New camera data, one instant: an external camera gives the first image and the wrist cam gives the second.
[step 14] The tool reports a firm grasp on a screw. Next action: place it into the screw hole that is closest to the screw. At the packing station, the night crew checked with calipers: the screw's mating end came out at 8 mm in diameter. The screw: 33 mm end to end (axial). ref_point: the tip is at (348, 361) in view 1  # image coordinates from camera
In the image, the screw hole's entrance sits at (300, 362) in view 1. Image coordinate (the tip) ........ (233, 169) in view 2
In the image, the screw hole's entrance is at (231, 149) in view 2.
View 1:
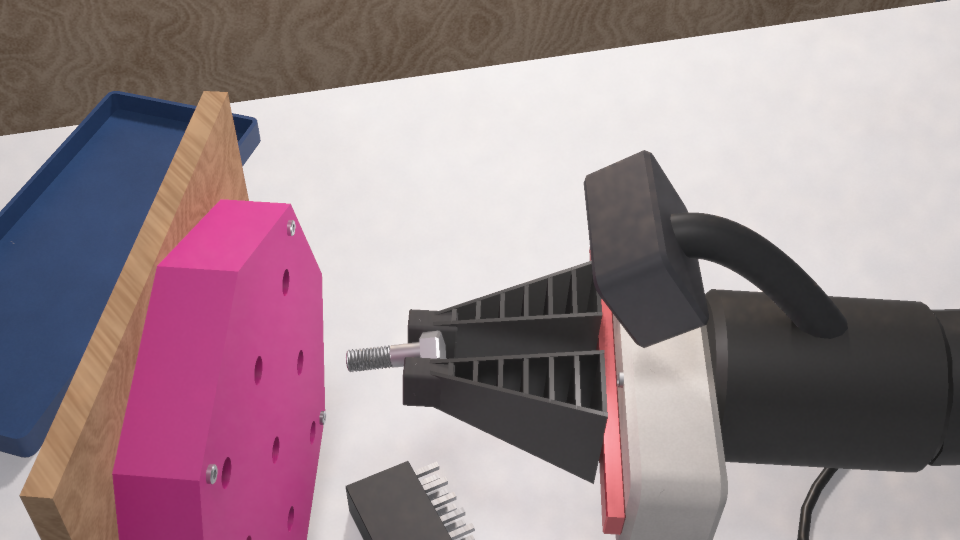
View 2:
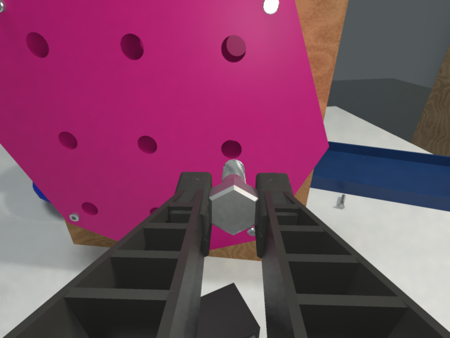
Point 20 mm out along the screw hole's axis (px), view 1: (357, 366)
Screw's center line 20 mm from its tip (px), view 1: (405, 354)
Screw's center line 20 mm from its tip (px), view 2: (233, 191)
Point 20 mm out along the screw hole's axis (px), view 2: (226, 173)
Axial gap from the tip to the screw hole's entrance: 16.5 mm
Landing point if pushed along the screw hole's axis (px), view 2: (236, 149)
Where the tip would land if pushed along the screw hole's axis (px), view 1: (301, 357)
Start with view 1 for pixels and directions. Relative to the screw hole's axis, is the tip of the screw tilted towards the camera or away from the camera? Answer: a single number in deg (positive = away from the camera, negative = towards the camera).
6
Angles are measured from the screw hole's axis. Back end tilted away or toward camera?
toward
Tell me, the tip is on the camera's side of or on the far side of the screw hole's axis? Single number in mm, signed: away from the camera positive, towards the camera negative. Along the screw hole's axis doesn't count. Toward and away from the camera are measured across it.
1.5
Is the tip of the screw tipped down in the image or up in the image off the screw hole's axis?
Down
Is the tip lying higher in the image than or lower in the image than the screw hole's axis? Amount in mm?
1.7 mm higher
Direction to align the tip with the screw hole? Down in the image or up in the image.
Down
